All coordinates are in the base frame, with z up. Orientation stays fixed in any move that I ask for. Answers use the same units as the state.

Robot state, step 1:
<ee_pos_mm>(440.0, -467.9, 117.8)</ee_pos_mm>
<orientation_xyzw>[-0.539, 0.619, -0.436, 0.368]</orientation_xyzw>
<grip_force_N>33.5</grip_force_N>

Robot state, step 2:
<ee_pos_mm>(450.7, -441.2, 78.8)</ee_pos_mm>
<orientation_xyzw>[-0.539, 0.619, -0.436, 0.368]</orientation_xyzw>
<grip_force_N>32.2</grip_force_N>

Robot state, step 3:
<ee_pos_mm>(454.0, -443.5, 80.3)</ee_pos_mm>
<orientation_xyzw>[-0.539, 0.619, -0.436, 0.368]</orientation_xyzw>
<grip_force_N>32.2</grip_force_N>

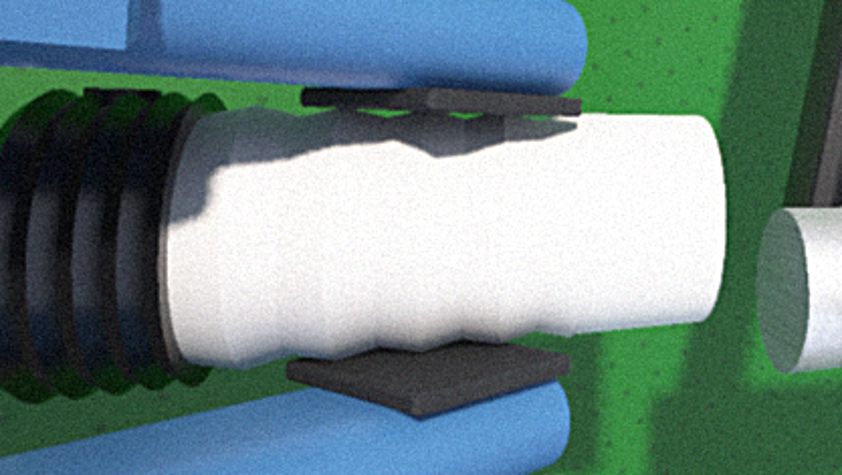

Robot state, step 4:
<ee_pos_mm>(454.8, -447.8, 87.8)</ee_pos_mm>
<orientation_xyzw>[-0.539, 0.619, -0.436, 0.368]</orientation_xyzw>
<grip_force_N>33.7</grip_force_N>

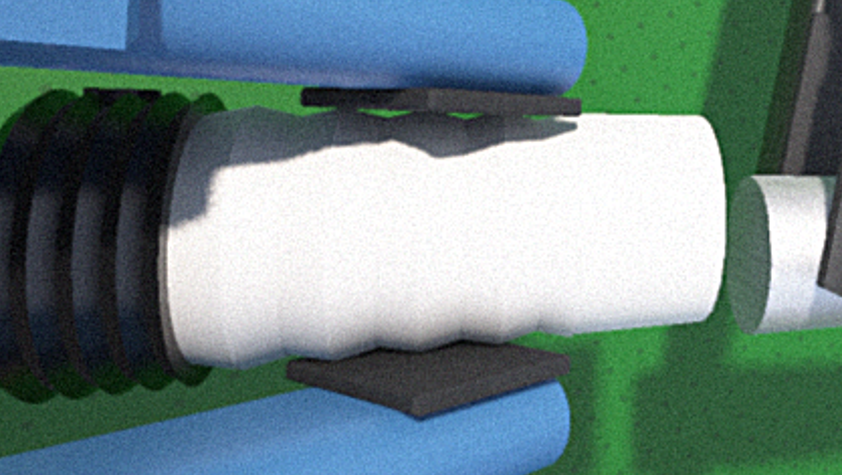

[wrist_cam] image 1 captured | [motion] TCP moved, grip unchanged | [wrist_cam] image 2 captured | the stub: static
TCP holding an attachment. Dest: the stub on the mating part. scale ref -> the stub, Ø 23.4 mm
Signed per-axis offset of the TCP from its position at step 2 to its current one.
(4.1, -6.6, 9.0)
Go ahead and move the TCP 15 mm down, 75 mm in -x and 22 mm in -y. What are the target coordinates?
(379.8, -469.8, 72.8)
